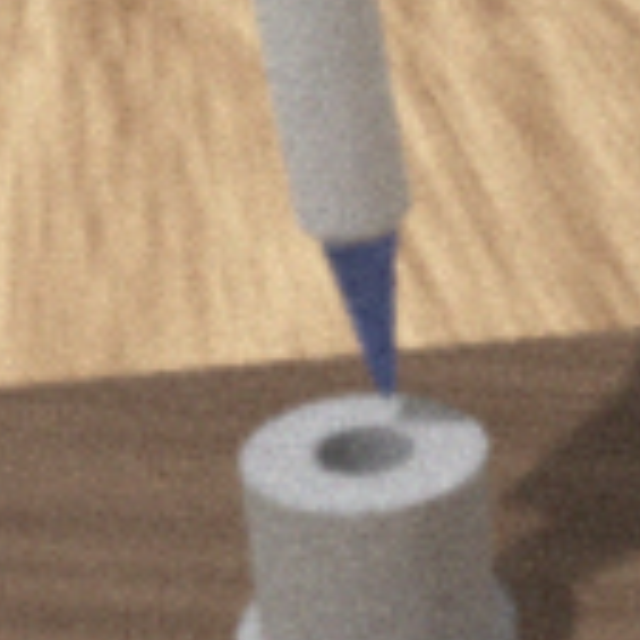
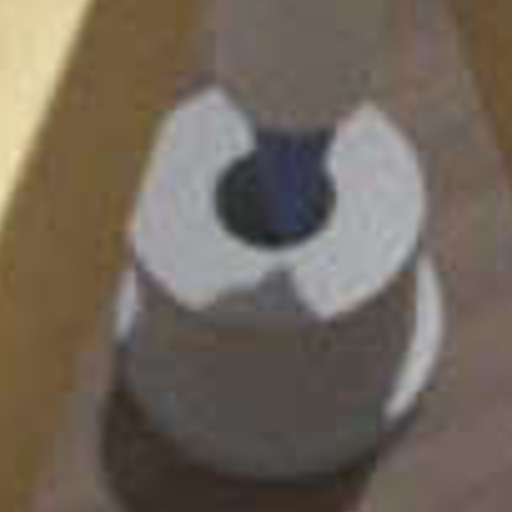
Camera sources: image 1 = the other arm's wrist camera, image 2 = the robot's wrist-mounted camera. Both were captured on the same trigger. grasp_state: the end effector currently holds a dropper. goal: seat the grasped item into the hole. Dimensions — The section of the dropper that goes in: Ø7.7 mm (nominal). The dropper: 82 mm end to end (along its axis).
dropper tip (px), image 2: x=288, y=236
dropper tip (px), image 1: x=387, y=393
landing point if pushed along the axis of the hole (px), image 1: x=389, y=424
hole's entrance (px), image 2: x=274, y=197
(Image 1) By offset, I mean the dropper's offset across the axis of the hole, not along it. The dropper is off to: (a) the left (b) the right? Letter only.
b
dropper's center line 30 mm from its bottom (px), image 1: x=333, y=100
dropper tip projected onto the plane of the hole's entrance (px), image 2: x=288, y=258
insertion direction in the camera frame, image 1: [0.03, 0.91, 0.42]
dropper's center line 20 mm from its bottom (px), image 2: x=296, y=64
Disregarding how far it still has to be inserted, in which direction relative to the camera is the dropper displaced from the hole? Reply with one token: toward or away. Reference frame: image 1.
away
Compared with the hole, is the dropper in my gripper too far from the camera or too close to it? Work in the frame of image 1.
It's too far from the camera.
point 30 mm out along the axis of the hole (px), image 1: x=339, y=147
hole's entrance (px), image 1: x=363, y=450
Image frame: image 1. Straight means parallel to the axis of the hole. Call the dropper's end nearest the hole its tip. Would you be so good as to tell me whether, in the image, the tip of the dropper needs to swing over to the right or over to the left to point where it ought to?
It needs to swing 5.4° over to the left.
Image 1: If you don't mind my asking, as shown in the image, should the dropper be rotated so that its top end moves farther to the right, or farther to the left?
Its top end should move 5.4° farther to the right.
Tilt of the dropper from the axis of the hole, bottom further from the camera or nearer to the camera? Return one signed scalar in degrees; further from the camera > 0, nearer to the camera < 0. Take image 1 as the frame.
2.6
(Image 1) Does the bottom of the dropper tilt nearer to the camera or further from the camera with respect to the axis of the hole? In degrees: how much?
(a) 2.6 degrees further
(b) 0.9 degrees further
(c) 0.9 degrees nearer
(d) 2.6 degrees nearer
a
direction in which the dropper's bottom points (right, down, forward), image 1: [0.12, 0.87, 0.47]
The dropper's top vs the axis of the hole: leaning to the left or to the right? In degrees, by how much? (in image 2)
right, 2.7 degrees
